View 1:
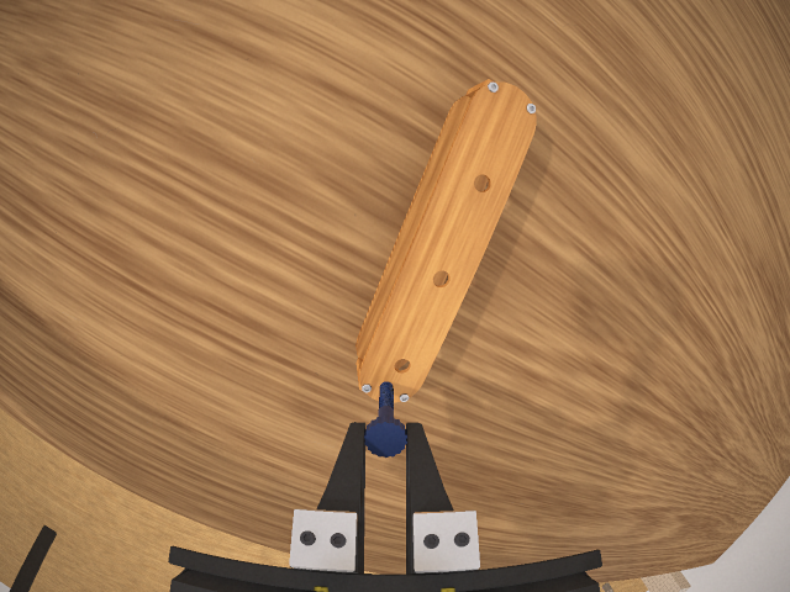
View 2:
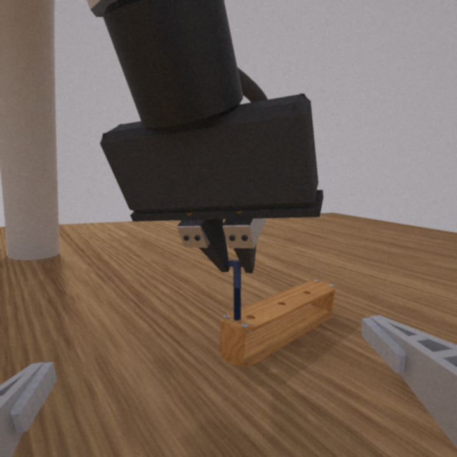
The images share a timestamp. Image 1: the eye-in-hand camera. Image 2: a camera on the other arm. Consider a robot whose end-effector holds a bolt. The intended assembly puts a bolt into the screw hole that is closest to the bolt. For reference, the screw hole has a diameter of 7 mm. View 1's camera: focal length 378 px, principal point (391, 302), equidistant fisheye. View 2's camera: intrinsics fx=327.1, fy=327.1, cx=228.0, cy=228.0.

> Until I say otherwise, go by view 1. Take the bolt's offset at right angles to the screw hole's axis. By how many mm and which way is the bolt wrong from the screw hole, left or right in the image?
9.1 mm left
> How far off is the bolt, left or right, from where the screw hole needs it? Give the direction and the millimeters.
9.1 mm left
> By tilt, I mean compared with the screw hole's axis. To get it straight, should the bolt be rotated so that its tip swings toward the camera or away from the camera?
Toward the camera
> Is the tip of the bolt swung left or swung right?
It's swung right.
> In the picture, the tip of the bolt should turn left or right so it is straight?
left
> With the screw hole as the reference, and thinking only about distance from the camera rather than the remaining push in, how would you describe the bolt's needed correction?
Closer to the camera
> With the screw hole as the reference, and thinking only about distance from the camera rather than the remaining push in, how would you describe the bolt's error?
Further from the camera than the target
